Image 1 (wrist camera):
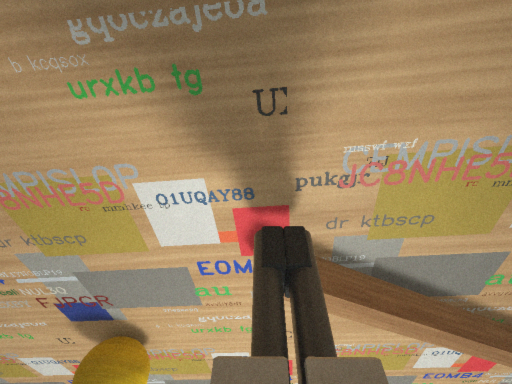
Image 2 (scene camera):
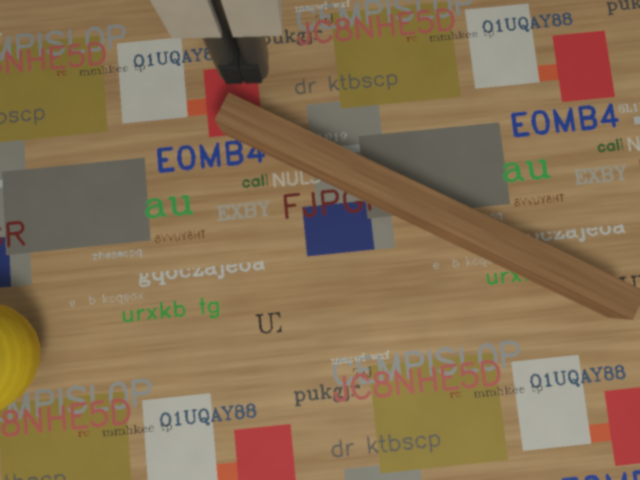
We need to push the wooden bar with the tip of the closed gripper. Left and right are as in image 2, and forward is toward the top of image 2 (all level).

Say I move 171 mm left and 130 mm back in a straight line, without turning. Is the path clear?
No
